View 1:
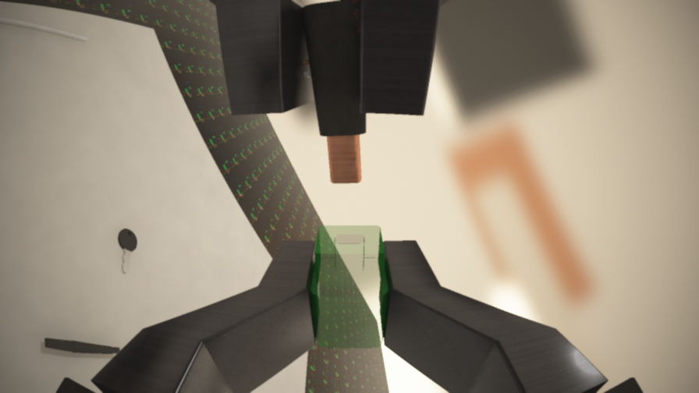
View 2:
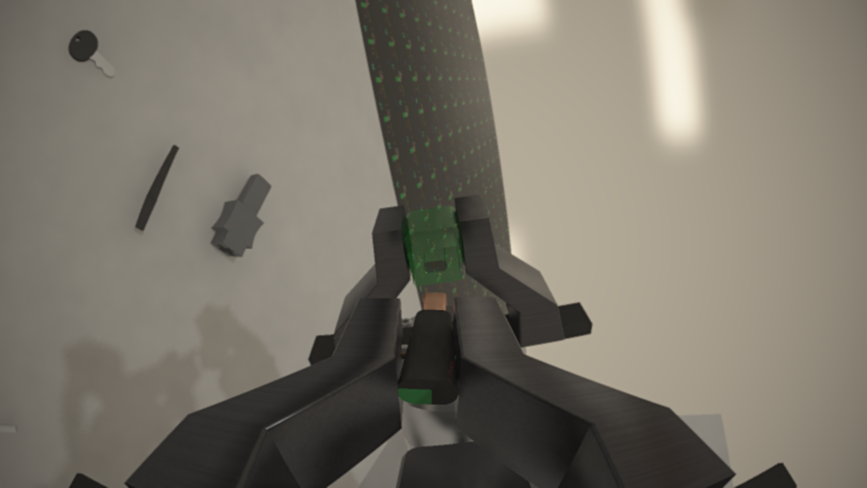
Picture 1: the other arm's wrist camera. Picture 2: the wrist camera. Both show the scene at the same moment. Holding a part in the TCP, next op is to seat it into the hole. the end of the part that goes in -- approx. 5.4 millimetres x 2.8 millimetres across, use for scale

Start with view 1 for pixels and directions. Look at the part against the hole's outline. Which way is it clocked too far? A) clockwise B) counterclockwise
A
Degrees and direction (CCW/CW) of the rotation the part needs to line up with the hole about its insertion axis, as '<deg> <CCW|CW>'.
8 CCW
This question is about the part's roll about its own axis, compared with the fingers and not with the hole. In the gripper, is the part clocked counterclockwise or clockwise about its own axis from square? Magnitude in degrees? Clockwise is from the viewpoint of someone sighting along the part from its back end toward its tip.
0°
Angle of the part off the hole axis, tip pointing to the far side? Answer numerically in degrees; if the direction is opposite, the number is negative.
-2
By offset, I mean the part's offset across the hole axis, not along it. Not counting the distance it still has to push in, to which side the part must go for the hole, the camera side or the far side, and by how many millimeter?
To the far side, 1 mm.
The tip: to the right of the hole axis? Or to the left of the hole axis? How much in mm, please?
left, 1 mm
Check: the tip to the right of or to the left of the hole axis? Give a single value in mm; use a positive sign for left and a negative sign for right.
1
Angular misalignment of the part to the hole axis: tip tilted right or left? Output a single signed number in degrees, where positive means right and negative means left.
4
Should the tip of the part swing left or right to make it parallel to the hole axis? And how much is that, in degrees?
left, 4°
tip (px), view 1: (346, 180)
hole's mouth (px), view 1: (349, 238)
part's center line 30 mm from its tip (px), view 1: (334, 6)
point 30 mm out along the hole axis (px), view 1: (349, 80)
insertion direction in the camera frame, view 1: [0.00, 0.91, 0.41]
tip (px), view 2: (435, 297)
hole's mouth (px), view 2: (435, 266)
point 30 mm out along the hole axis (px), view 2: (439, 341)
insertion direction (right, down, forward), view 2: [-0.02, -0.43, 0.90]
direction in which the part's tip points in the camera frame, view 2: [0.05, -0.41, 0.91]
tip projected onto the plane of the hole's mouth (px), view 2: (433, 270)
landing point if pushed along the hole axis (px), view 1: (346, 241)
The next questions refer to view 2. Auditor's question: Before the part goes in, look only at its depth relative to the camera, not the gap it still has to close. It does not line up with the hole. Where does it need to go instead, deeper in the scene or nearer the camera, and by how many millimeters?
Nearer the camera, 1 mm
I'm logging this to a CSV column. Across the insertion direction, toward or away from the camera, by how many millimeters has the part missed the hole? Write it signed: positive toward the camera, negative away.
-1
